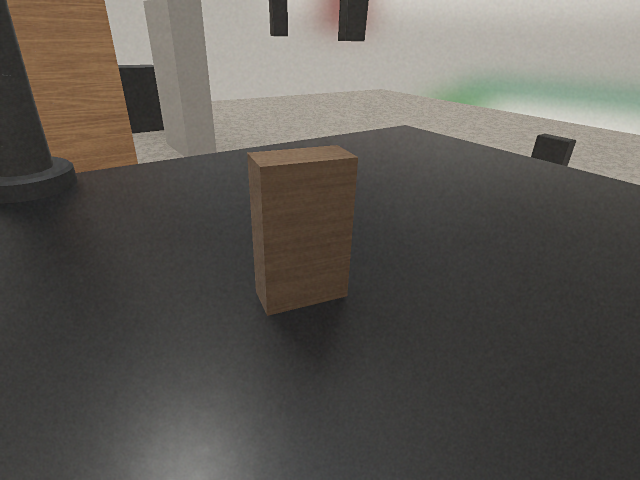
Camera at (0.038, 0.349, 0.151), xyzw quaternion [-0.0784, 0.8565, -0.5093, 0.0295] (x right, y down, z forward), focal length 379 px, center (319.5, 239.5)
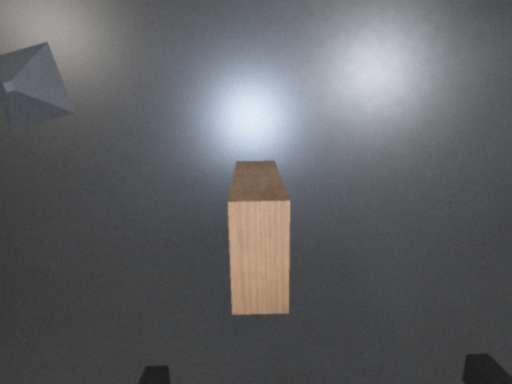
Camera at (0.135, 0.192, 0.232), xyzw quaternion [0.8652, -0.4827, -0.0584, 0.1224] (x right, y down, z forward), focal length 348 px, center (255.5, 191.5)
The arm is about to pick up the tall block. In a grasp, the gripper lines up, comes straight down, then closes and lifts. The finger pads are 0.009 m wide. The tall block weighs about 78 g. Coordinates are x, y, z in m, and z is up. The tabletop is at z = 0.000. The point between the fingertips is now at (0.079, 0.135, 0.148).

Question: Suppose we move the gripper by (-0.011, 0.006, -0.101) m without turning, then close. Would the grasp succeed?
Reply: Yes

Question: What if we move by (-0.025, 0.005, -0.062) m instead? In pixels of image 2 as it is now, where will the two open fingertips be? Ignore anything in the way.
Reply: (164, 307) and (344, 301)

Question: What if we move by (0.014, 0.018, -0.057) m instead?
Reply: (178, 234) and (376, 227)

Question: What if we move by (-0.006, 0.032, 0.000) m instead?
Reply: (59, 346) and (364, 335)
